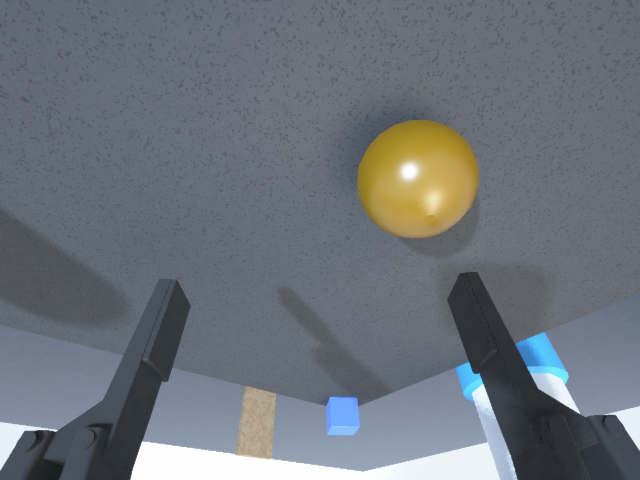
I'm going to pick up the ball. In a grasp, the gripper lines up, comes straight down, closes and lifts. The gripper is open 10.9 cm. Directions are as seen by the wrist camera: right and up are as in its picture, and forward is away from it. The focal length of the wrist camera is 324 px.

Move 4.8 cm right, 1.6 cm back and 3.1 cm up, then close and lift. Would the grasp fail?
Yes

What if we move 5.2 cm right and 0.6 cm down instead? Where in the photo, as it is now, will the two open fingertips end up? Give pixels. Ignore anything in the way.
(314, 308) and (581, 302)

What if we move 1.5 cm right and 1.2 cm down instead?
(220, 323) and (488, 316)
